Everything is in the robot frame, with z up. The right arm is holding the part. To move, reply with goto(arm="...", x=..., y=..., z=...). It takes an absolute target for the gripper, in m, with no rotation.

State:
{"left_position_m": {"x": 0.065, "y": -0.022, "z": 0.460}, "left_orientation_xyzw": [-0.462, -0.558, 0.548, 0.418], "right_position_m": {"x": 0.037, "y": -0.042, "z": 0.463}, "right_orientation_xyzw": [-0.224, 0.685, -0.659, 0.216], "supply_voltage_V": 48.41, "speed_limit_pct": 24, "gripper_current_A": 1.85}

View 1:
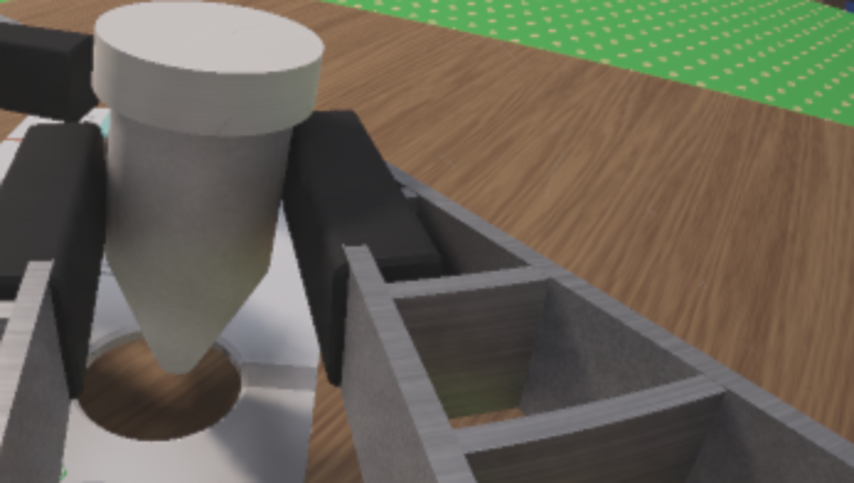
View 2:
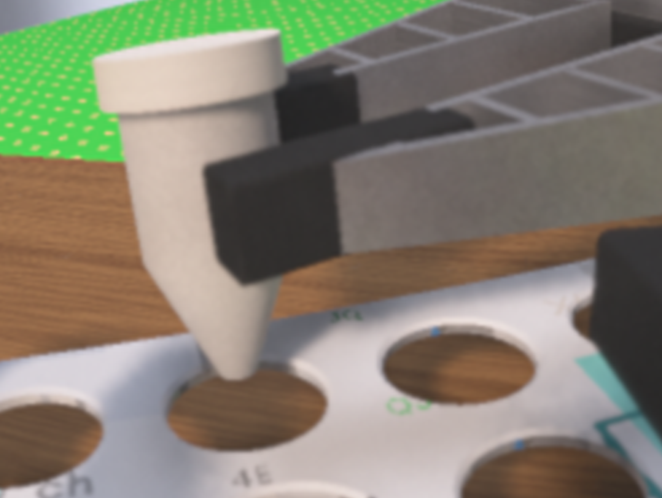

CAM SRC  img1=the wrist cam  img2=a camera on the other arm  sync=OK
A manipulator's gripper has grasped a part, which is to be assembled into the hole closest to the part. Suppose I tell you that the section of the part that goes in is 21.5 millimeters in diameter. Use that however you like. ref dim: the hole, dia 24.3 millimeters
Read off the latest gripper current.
1.85 A
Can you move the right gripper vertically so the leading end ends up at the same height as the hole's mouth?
goto(arm="right", x=0.037, y=-0.042, z=0.460)
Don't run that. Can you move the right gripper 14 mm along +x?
goto(arm="right", x=0.051, y=-0.042, z=0.463)
